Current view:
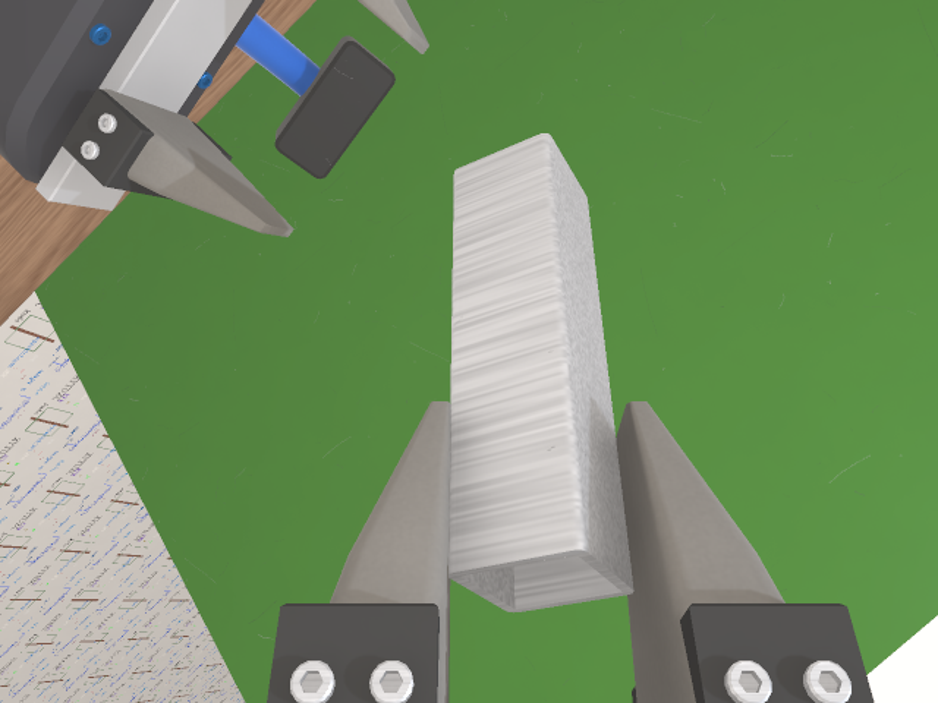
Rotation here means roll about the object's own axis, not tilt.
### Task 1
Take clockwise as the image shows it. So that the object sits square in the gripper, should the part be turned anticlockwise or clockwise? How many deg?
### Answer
clockwise, 29°
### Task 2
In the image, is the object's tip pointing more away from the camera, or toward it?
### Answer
away
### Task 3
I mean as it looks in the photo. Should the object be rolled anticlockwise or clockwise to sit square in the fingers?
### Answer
clockwise
